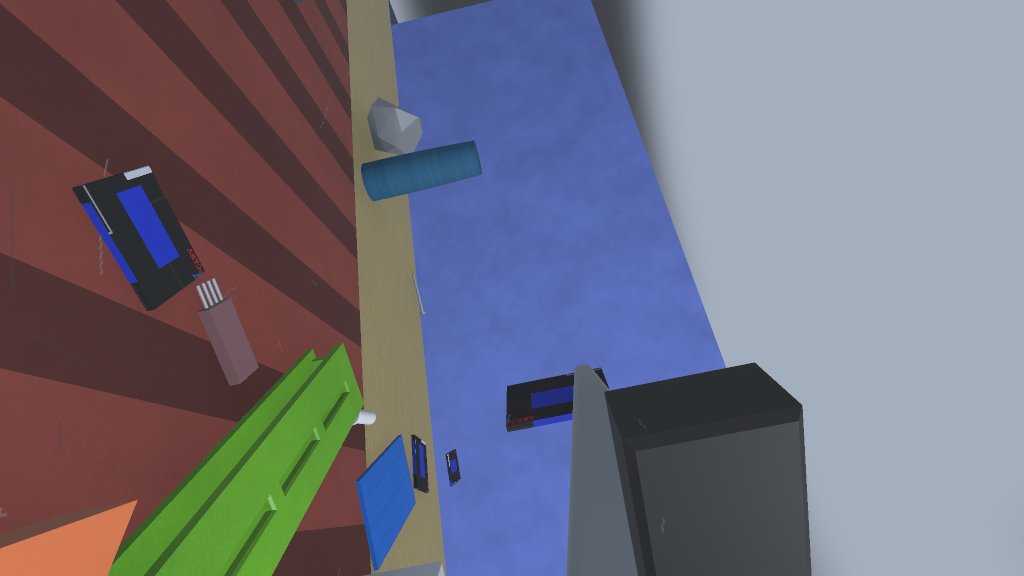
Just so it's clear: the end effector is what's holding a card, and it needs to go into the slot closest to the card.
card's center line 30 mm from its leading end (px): (602, 388)
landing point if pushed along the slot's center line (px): (309, 447)
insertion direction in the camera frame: [-0.98, 0.21, 0.05]
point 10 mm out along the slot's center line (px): (332, 452)
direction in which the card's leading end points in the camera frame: [-0.98, 0.21, 0.06]
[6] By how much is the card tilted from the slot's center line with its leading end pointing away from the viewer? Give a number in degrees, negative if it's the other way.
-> 1
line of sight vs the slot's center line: 61°
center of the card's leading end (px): (507, 407)
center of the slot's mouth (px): (301, 458)
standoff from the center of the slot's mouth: 64.5 mm
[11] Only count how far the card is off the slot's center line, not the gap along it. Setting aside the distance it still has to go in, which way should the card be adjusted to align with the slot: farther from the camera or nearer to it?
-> Nearer
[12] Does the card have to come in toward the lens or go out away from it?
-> in
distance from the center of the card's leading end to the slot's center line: 6.0 mm
